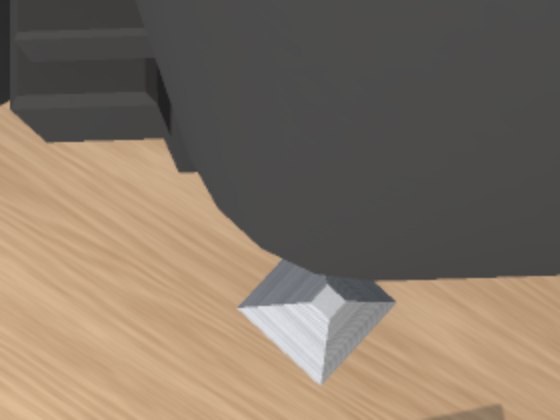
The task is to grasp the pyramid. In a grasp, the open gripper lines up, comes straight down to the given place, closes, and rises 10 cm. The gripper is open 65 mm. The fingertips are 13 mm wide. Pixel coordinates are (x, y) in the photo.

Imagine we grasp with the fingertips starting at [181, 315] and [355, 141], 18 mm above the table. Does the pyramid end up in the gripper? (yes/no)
no
